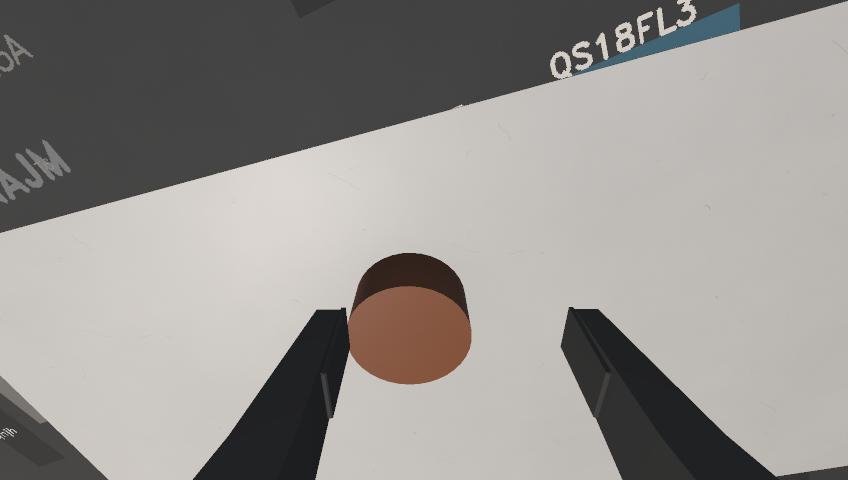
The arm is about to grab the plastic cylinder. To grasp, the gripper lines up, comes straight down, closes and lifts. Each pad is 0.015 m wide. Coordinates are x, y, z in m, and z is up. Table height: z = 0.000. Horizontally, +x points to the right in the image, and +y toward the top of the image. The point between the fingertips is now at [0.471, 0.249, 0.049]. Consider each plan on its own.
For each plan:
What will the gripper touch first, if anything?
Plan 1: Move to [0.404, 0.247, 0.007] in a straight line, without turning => The plastic cylinder
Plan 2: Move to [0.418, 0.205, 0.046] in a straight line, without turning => Nothing
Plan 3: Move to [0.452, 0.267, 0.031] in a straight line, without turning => Nothing
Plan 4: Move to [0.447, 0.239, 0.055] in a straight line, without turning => Nothing
